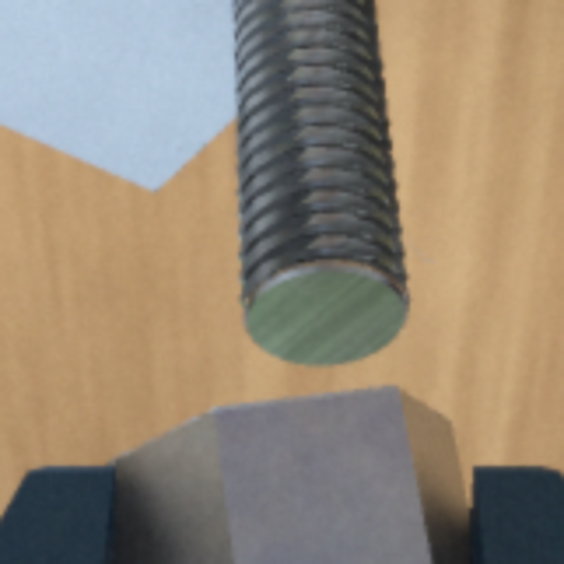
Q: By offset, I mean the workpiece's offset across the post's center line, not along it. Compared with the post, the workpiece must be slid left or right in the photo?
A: Right
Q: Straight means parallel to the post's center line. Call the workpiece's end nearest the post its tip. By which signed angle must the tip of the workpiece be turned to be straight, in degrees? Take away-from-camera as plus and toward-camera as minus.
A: +19°
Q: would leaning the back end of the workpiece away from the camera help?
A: no
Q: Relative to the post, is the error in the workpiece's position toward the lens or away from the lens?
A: Toward the lens
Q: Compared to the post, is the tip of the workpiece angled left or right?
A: Left.
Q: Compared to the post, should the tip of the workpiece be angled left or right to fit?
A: Right.
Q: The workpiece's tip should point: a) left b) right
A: b
